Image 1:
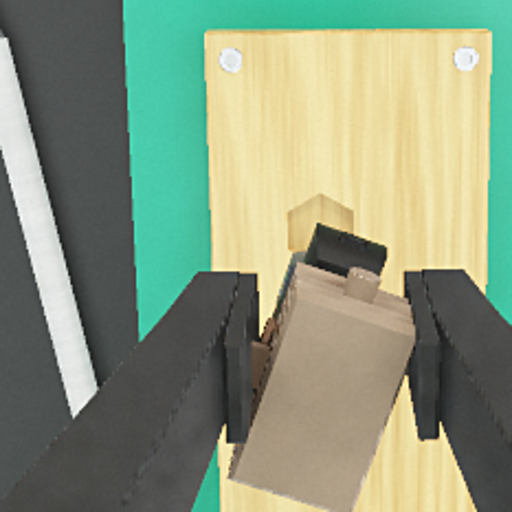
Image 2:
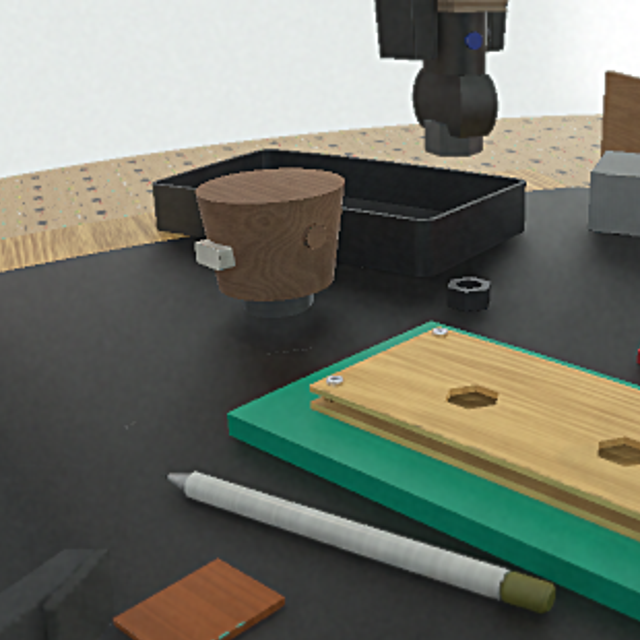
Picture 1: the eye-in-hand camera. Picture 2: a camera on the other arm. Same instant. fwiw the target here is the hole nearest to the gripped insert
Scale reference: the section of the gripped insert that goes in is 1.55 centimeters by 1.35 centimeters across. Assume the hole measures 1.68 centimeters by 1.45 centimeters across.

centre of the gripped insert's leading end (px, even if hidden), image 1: (324, 287)
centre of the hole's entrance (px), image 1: (320, 230)
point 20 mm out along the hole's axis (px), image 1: (320, 254)
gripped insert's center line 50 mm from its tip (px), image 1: (323, 407)
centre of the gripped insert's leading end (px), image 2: (454, 152)
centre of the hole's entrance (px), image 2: (472, 396)
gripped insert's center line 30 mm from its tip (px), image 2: (454, 41)
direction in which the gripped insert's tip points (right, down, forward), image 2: [0.01, 0.85, 0.53]
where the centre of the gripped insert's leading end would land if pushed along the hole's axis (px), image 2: (452, 387)
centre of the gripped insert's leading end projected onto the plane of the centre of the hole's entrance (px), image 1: (325, 194)
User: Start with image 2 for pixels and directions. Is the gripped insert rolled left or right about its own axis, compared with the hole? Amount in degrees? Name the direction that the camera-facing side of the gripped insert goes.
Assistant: left, 20°
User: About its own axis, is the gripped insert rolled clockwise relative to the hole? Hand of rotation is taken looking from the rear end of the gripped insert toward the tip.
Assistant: yes
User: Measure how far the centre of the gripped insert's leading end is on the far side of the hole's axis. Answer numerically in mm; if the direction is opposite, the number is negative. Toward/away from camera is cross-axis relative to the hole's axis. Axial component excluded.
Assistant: 5.8
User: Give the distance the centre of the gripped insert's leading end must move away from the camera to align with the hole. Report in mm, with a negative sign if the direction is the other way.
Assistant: -5.8
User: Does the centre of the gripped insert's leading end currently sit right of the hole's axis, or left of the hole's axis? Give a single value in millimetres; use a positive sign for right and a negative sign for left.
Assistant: -5.7
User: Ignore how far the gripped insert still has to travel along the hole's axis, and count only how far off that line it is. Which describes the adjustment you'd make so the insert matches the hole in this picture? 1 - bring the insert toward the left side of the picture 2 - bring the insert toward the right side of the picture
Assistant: 2
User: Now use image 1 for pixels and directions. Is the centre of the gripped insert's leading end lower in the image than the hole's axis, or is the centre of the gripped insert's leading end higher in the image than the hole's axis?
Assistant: higher
